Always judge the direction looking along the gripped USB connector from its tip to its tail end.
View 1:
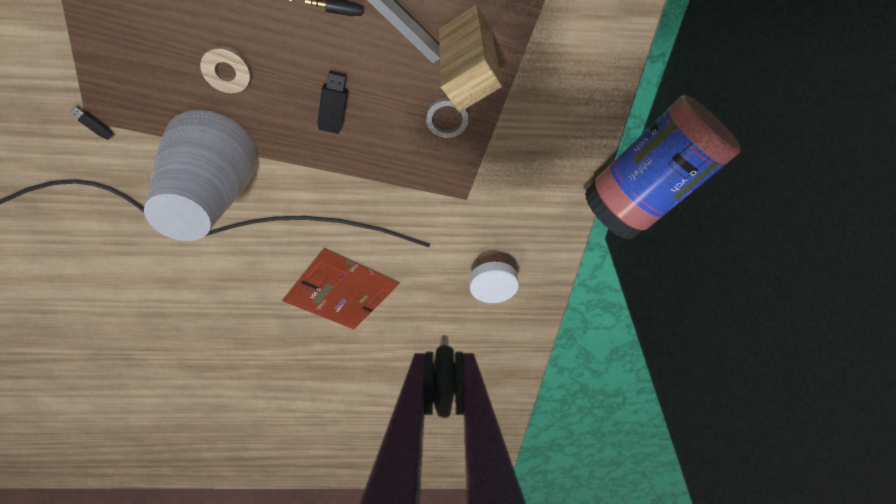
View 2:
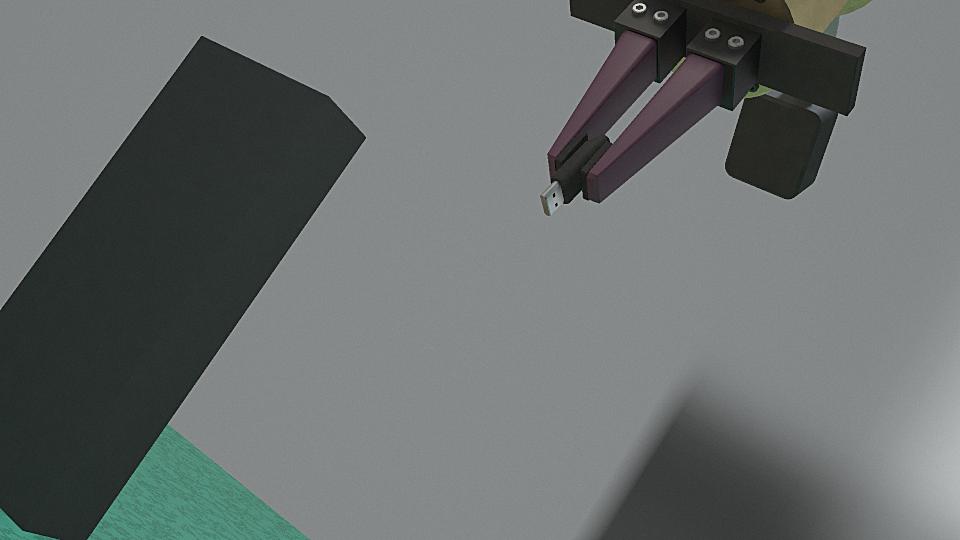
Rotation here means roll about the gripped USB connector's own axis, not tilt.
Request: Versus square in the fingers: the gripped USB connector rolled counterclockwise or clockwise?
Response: Counterclockwise
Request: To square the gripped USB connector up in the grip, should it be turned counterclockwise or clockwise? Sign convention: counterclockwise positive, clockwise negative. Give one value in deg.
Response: -8.8
